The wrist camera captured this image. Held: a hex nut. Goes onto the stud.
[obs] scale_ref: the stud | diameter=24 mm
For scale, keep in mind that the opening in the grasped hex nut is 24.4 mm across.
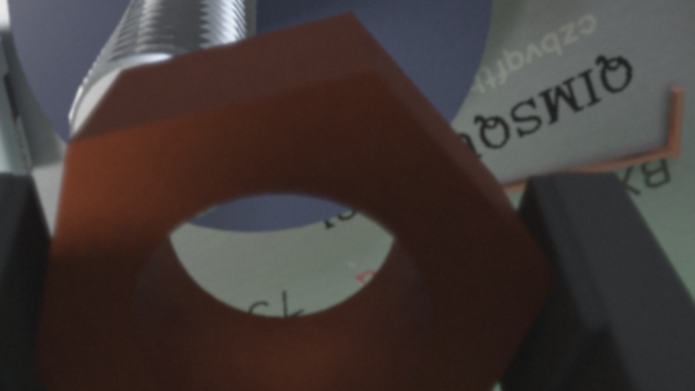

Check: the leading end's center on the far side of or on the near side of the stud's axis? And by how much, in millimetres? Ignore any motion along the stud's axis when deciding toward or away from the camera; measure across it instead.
Near side, 2.1 mm
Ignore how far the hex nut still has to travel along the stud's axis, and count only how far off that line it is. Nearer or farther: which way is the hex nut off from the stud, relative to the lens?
Nearer
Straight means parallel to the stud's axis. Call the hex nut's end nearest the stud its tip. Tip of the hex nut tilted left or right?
Right
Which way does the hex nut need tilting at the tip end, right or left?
Left
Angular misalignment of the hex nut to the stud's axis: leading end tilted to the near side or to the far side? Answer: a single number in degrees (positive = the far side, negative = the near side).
4
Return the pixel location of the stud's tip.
(160, 145)
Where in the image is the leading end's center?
(281, 220)
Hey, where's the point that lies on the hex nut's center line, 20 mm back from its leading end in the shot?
(280, 327)
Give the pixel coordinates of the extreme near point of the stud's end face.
(165, 62)
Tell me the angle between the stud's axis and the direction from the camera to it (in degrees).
25°
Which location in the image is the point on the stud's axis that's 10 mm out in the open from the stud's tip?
(150, 181)
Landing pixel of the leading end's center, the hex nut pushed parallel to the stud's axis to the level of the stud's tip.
(278, 145)
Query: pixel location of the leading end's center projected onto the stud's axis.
(139, 221)
